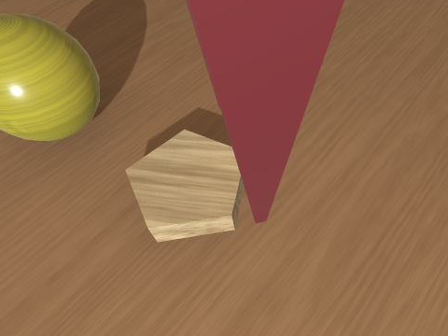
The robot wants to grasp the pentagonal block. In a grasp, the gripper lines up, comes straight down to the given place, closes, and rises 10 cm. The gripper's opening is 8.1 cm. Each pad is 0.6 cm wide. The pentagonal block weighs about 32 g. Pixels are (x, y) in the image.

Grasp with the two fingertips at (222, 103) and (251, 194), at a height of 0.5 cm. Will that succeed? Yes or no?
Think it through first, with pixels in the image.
Way in: clear.
The fingers overlap it by 1.1 cm from their tips.
They only catch its edge, so the first finger pushes it aside.
Answer: No
